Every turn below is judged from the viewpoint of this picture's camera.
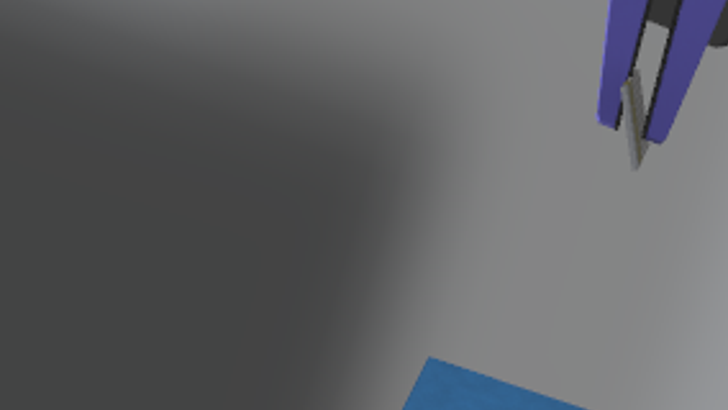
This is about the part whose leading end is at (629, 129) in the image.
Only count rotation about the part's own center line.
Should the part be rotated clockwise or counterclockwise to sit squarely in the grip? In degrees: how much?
24° clockwise
